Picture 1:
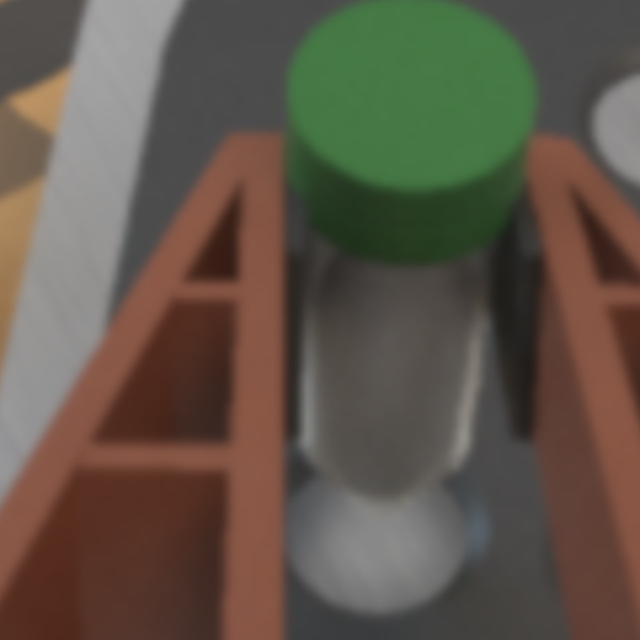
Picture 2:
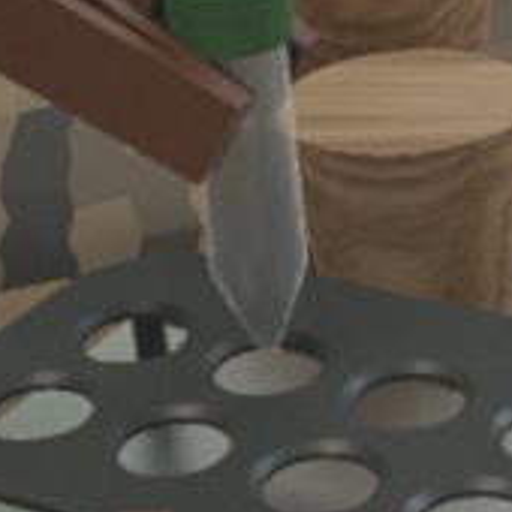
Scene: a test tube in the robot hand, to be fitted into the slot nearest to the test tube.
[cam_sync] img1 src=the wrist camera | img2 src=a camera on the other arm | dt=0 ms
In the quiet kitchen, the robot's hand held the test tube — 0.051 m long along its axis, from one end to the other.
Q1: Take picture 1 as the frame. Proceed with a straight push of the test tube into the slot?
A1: Yes. It's lined up and straight, so push it straight in.
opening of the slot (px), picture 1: (376, 523)
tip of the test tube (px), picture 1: (377, 501)
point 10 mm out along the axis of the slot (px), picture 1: (381, 459)
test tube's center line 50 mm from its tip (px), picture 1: (410, 101)
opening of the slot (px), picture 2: (266, 361)
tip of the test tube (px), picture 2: (267, 343)
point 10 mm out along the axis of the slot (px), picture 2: (258, 294)
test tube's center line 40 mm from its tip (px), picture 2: (235, 58)
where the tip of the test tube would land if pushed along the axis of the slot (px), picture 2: (269, 361)
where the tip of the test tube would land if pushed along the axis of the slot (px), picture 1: (376, 518)
